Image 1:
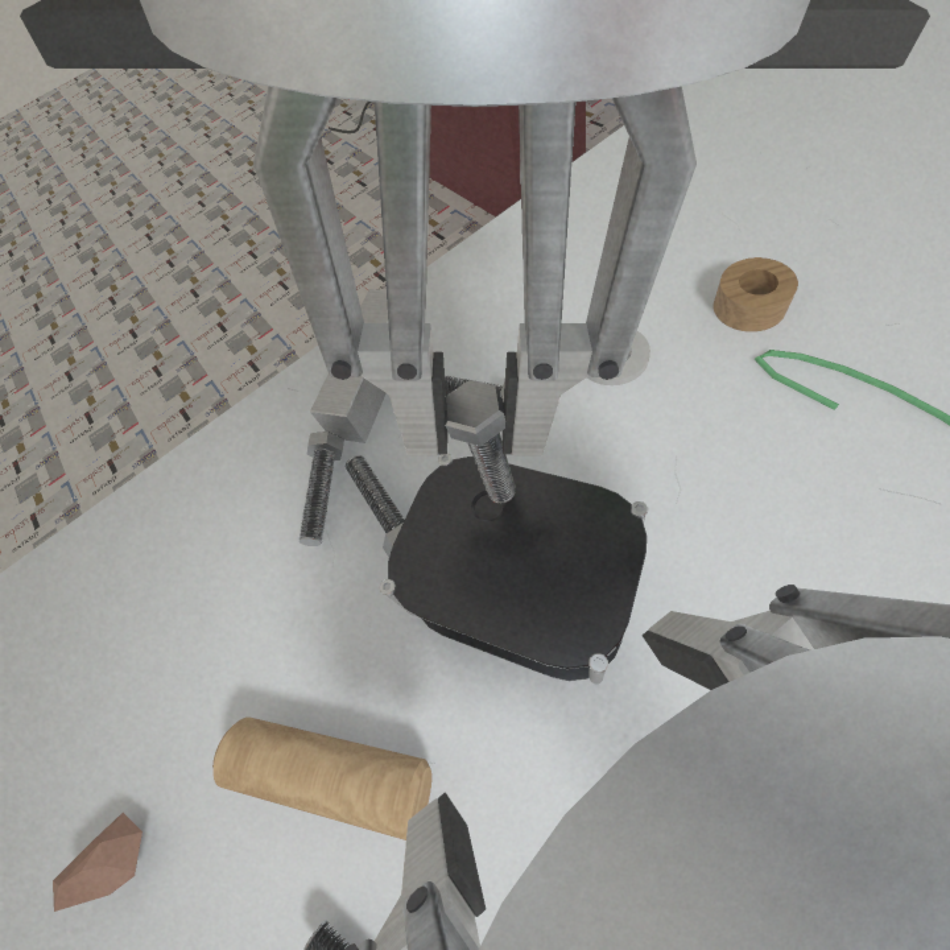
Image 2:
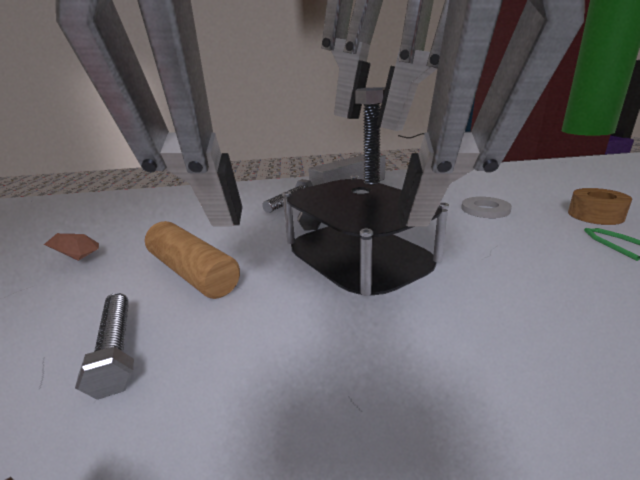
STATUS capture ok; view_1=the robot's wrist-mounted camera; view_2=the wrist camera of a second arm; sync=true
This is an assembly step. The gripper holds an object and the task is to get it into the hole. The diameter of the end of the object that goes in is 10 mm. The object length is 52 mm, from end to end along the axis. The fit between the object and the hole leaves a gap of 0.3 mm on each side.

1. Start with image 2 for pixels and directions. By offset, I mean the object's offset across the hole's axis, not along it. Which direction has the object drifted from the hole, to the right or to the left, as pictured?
It has drifted to the right.
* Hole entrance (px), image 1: [488, 505]
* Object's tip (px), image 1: [501, 491]
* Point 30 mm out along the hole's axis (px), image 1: [472, 465]
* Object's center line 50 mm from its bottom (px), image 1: [473, 407]
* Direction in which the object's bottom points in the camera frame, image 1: [0.20, 0.47, 0.86]
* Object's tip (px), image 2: [371, 182]
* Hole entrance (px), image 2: [361, 190]
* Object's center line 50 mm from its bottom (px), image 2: [372, 91]
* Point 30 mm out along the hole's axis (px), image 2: [361, 139]
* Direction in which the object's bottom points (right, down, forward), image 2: [0.06, 0.91, 0.42]
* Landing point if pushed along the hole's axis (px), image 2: [371, 190]
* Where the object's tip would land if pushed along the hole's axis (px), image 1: [503, 497]
